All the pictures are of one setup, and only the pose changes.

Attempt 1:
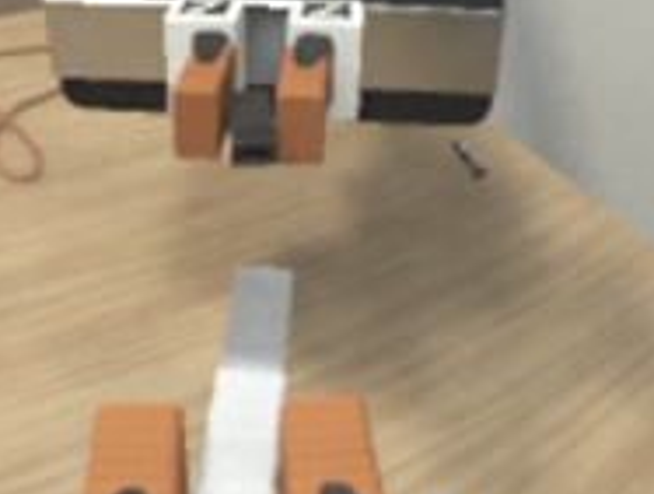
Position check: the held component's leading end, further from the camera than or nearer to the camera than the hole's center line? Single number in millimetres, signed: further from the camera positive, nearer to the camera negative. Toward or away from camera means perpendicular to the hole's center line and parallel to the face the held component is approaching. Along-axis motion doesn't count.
-2
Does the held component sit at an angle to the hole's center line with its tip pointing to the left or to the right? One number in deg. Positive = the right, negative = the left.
7.9
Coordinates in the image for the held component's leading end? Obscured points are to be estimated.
[266, 267]
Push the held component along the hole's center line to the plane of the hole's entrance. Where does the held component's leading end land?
[254, 144]

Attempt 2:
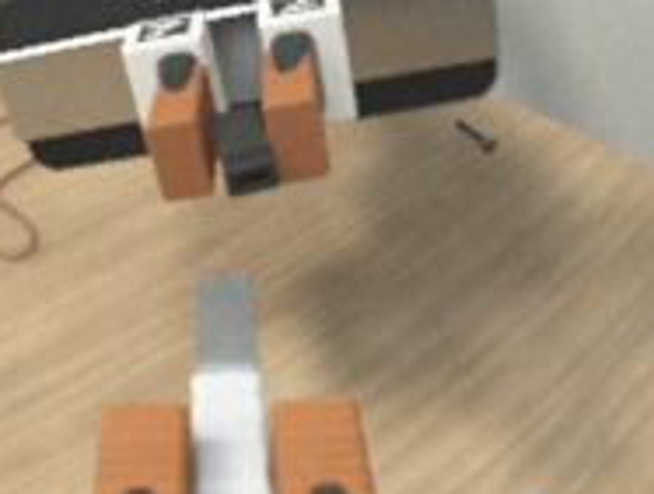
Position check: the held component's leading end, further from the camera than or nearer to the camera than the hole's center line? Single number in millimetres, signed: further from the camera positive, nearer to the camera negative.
5
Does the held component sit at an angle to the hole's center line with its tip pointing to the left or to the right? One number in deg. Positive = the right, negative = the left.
5.2
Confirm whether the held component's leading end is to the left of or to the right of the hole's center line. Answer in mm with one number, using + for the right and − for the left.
-9
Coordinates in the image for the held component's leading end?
[222, 275]
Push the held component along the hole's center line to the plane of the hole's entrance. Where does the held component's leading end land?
[210, 218]

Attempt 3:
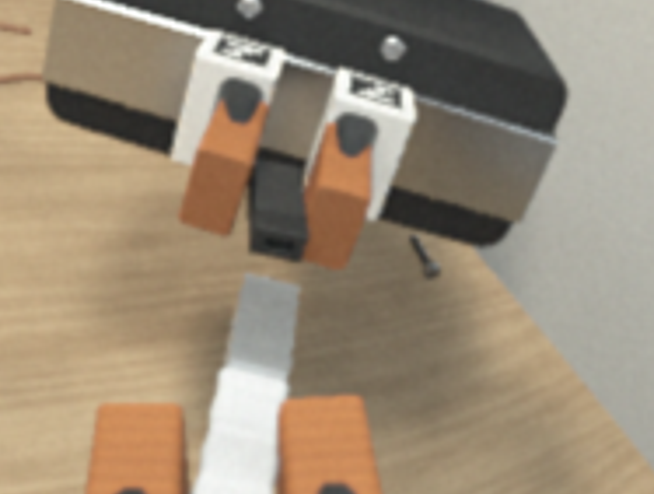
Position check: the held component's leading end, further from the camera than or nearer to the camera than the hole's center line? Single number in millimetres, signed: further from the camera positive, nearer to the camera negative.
-1
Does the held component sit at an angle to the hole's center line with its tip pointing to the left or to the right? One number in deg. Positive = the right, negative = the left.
7.2
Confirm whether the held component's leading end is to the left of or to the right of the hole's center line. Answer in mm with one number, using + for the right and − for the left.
-2
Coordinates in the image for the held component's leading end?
[270, 279]
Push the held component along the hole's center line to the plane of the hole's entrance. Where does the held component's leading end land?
[268, 241]
